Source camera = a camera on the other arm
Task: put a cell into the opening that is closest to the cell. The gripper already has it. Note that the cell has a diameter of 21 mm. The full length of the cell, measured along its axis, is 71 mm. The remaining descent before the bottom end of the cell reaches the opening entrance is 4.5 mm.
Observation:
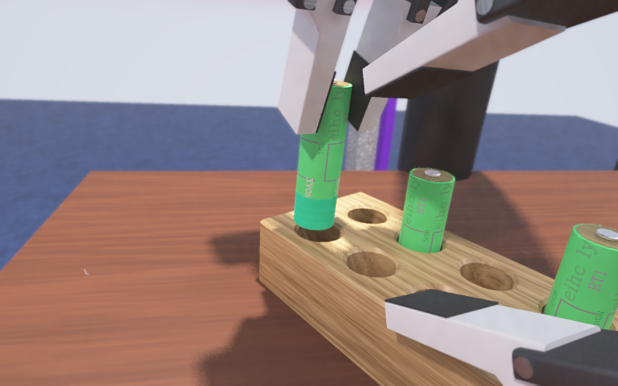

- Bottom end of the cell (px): (313, 220)
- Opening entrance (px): (319, 229)
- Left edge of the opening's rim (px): (297, 228)
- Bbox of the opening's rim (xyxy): [297, 220, 341, 240]
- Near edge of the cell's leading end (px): (312, 230)
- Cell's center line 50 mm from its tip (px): (324, 125)
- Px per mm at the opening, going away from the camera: 0.9
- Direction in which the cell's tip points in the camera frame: [-0.09, 0.92, 0.39]
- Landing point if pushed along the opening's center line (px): (313, 228)

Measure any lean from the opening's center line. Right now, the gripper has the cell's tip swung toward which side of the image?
Left
